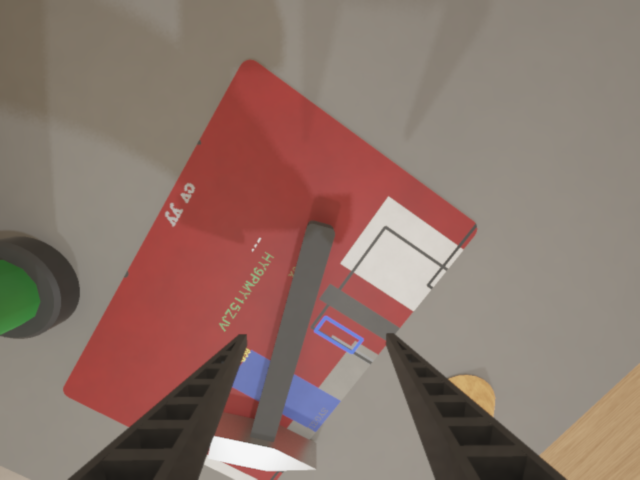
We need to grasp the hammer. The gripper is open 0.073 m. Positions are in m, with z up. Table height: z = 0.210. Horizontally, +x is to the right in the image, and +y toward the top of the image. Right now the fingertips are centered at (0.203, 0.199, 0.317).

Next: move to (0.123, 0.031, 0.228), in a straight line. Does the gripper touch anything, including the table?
Yes.

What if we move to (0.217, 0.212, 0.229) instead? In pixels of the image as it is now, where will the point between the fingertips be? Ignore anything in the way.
(333, 264)

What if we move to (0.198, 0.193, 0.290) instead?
(308, 322)

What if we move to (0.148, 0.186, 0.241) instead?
(249, 300)
